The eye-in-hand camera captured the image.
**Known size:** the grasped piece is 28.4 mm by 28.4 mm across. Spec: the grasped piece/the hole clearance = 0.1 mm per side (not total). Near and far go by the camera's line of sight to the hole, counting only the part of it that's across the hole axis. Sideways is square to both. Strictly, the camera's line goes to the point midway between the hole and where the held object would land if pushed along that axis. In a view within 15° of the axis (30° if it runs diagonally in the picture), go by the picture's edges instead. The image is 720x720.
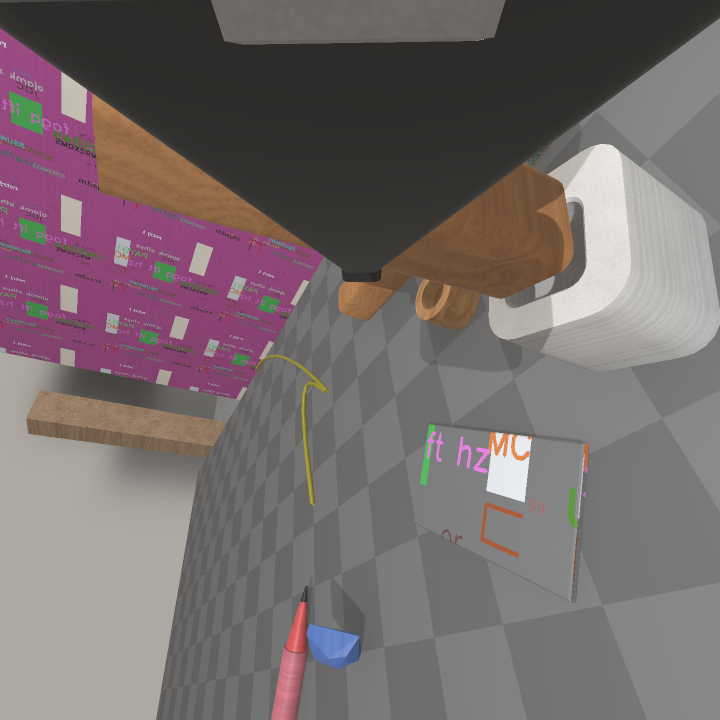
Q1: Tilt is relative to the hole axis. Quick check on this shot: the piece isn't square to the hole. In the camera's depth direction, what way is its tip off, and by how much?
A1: Away from the camera, 6°
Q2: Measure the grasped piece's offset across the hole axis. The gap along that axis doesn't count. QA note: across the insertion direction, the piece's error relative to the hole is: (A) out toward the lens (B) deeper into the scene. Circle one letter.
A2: A
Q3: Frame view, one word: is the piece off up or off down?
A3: up
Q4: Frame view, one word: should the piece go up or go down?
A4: down
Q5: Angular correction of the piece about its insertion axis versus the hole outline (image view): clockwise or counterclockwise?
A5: clockwise
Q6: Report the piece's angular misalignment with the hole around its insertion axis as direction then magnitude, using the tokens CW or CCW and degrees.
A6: CCW 2
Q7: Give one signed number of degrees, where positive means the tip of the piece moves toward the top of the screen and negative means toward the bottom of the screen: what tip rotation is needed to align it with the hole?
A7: -5
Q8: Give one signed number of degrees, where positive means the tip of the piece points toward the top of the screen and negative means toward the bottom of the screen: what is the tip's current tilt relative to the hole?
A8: 5
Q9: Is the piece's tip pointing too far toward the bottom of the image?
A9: No
